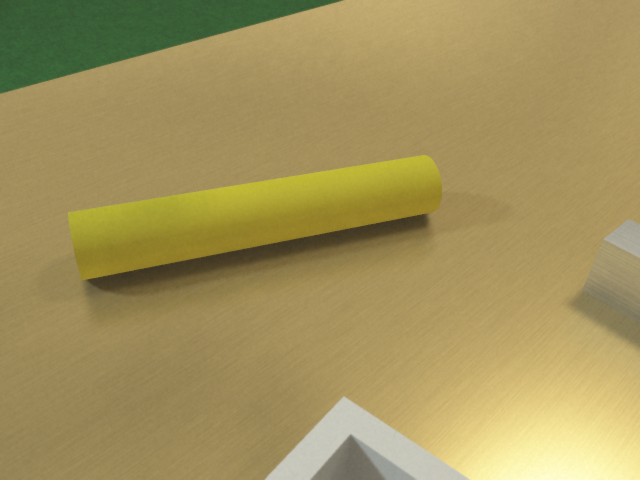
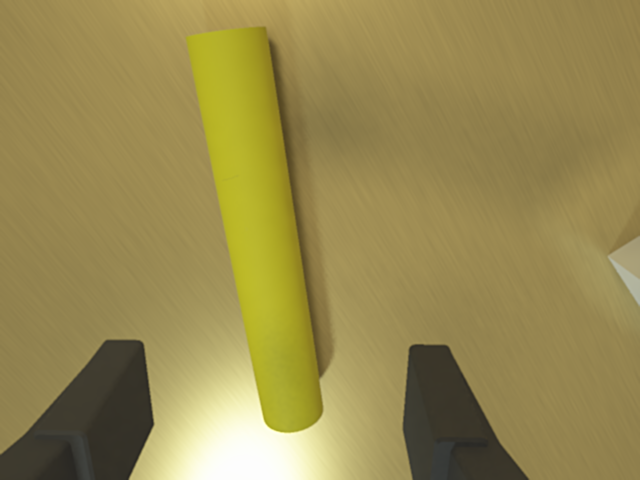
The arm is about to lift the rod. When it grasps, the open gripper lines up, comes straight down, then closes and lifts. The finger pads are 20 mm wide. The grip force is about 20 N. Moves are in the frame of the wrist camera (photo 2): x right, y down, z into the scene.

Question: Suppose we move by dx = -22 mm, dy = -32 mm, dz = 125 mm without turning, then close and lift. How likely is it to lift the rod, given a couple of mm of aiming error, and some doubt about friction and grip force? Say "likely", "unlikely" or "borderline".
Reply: likely
